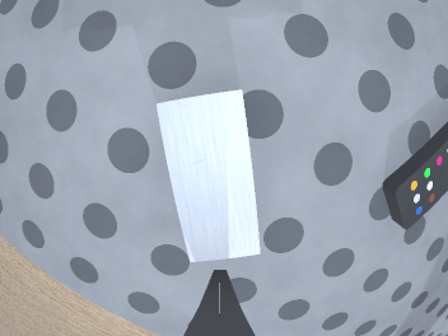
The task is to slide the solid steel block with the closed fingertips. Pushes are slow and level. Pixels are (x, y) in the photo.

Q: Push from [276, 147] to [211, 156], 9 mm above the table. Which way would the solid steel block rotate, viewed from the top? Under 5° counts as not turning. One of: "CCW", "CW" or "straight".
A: CCW
